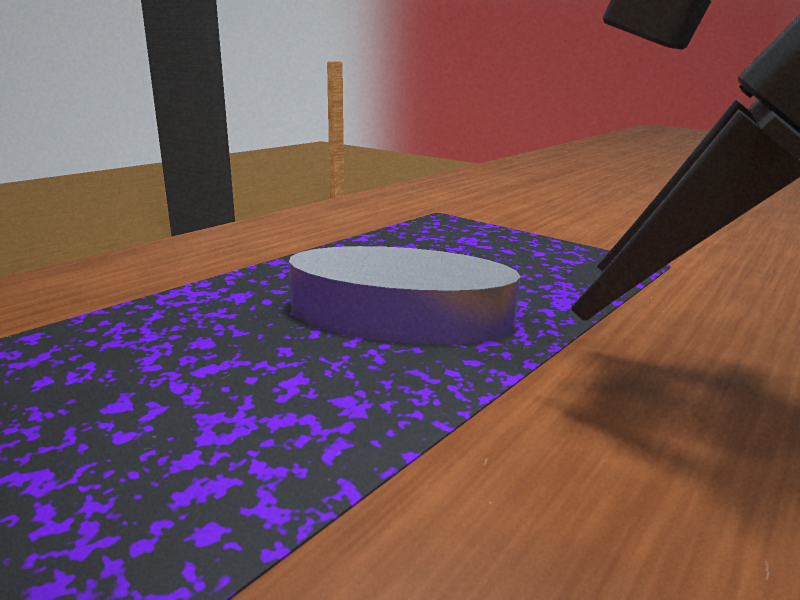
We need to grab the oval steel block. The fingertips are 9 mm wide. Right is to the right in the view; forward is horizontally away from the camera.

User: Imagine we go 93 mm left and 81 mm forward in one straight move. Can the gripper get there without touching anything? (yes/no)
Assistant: yes
